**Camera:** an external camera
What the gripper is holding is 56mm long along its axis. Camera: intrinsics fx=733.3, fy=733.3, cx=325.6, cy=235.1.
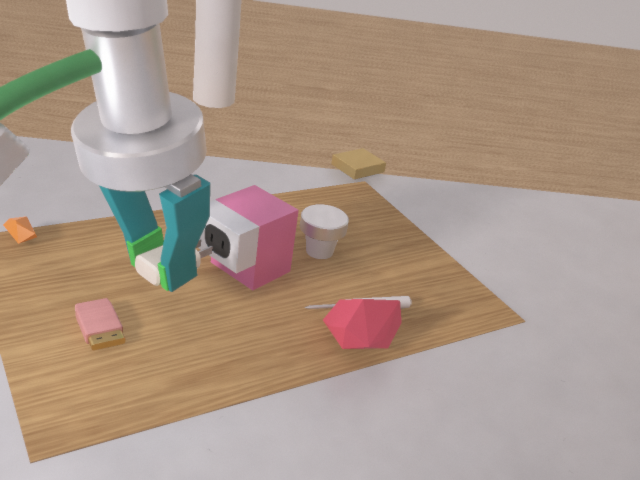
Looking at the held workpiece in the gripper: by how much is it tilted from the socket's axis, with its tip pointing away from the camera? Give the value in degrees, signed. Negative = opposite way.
0
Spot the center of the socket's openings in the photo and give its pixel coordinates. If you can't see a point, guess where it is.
[217, 241]
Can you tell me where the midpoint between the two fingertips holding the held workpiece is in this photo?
[163, 268]
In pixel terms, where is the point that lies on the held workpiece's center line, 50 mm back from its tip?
[152, 268]
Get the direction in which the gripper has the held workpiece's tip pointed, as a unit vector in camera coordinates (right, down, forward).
[0.65, -0.31, 0.69]
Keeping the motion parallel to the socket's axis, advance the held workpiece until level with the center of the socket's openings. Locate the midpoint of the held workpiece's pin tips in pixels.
[217, 241]
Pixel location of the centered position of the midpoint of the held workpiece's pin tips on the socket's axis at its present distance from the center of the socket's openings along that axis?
[206, 245]
